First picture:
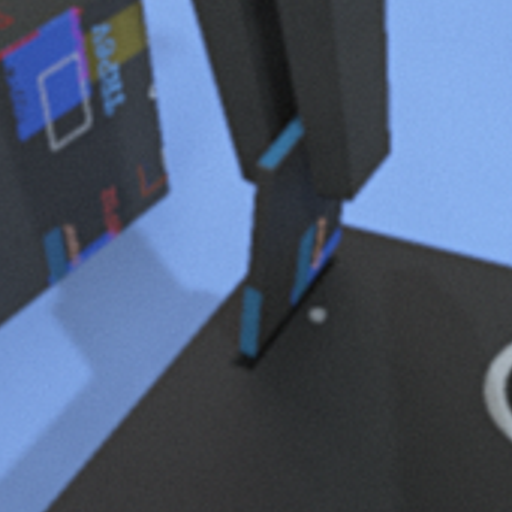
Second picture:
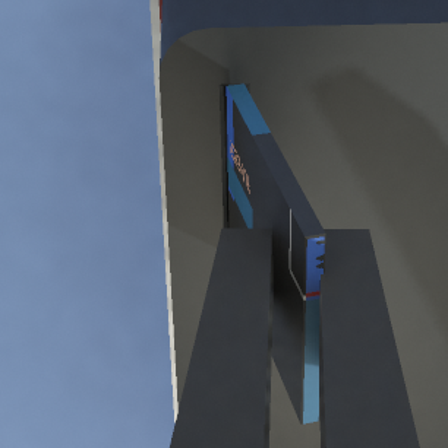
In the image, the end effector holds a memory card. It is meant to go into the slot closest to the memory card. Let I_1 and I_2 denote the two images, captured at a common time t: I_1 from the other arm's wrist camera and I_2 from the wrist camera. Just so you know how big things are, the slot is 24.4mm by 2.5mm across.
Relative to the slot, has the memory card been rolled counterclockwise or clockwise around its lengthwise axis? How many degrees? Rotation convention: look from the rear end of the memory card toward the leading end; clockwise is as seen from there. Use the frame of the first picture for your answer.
0 degrees

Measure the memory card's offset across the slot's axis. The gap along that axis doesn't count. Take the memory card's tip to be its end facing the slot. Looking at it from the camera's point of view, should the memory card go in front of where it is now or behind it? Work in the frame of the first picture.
front

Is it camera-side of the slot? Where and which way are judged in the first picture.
No.

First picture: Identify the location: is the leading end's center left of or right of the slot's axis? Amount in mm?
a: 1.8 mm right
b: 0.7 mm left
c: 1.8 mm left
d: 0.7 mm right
d

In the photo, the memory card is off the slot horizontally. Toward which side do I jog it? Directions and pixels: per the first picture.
The left side

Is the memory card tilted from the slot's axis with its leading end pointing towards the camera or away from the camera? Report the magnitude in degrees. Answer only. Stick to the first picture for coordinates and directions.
9 degrees away

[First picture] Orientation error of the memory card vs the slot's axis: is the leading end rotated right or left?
Left

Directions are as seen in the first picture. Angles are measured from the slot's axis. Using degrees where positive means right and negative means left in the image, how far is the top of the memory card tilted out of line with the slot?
8°
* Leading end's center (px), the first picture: (291, 294)
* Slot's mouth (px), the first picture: (287, 307)
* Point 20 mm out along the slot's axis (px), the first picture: (275, 181)
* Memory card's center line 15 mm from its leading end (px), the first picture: (301, 212)
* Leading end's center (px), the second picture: (236, 173)
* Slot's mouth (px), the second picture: (236, 179)
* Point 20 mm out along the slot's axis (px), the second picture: (243, 267)
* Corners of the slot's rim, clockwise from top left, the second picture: (223, 88), (245, 87), (248, 264), (228, 265)
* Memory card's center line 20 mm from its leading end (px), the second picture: (281, 267)
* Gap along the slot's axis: 1.1 mm
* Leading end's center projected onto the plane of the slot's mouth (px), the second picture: (235, 168)
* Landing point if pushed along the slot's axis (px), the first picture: (291, 300)

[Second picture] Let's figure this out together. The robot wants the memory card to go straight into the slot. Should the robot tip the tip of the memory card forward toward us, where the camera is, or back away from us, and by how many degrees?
Back away from us, 4 degrees.
